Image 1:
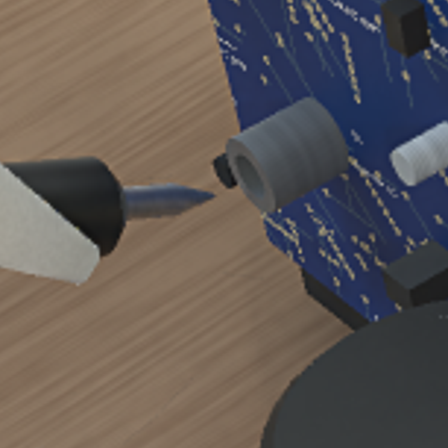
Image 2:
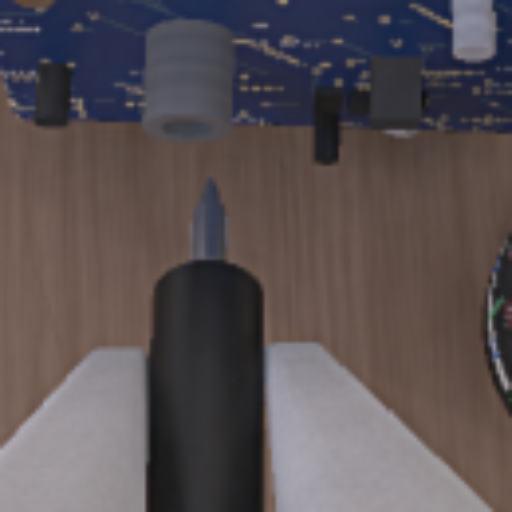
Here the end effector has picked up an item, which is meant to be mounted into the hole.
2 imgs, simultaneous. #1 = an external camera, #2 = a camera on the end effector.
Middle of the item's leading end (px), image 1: (213, 195)
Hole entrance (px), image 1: (250, 176)
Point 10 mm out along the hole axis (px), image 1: (182, 213)
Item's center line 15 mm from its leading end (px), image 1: (107, 205)
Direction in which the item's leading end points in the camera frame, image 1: [0.71, -0.20, 0.68]
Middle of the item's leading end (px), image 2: (210, 179)
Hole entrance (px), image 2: (187, 128)
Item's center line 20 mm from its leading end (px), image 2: (207, 320)
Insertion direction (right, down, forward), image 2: [0.03, -0.98, 0.21]
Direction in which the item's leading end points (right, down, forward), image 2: [0.02, -0.80, 0.60]
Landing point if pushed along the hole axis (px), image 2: (212, 121)
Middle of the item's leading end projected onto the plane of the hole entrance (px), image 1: (259, 170)

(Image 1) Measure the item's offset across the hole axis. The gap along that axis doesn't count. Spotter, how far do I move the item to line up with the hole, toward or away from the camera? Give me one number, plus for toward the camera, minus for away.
-3.8 mm

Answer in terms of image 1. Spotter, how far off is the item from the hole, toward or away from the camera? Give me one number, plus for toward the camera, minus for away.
+3.8 mm

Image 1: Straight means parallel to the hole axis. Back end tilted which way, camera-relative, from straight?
Toward the camera.

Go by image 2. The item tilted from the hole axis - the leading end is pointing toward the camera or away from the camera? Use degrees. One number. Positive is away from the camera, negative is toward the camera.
25.2

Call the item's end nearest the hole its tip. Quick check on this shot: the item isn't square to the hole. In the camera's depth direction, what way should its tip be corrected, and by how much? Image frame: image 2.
Toward the camera, 25.2°
